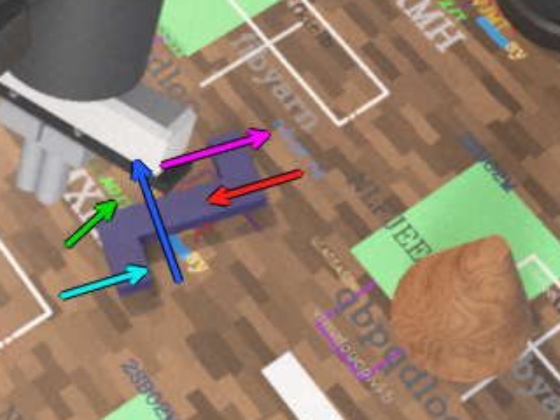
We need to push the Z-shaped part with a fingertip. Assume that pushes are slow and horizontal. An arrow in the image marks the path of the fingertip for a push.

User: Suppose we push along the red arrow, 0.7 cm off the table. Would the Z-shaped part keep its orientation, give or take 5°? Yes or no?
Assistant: Yes
